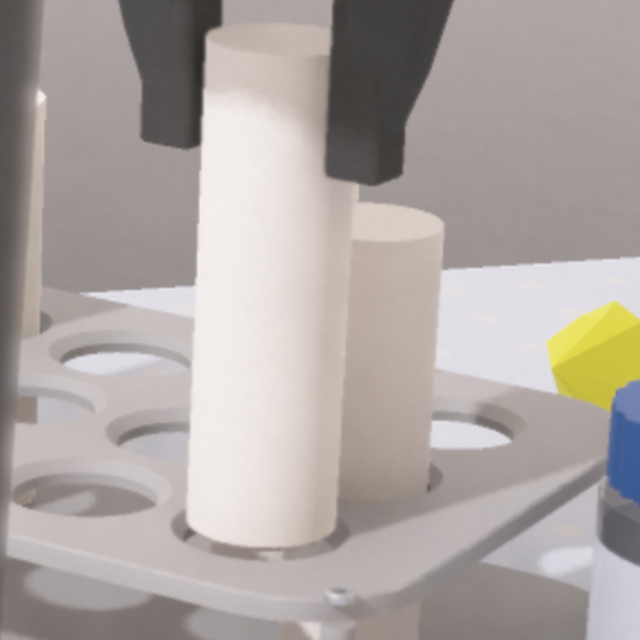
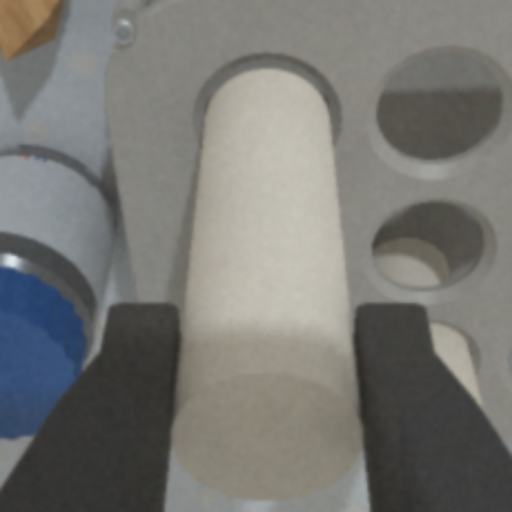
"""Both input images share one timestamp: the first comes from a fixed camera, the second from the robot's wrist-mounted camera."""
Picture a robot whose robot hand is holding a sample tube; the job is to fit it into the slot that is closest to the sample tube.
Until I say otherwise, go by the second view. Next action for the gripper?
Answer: It's lined up and straight, so slide it straight in.
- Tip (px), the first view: [260, 527]
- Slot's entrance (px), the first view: [260, 528]
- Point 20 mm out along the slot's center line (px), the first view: [266, 399]
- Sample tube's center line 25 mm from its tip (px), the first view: [268, 365]
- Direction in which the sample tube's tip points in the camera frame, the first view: [-0.05, 0.95, 0.31]
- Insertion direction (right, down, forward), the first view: [-0.05, 0.95, 0.31]
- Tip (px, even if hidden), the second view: [267, 123]
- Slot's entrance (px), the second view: [267, 122]
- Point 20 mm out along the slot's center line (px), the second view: [267, 184]
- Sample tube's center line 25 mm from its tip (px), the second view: [267, 203]
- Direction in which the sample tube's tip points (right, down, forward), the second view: [0.00, -0.62, 0.79]
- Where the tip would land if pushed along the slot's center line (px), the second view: [267, 122]
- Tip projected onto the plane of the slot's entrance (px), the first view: [260, 528]
